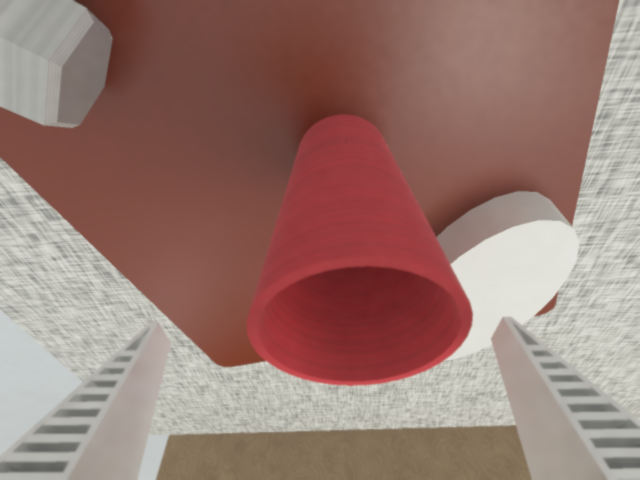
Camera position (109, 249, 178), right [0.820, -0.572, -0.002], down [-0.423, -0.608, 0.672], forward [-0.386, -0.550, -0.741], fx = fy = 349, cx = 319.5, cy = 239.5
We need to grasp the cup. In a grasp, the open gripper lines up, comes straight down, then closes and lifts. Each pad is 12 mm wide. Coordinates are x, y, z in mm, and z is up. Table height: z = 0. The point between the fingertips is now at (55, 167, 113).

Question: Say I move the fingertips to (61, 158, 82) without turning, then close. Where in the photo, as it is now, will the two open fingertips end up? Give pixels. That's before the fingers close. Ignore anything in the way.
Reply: (217, 269) and (487, 264)

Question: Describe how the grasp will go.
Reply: It's held firmly, and lifts cleanly.
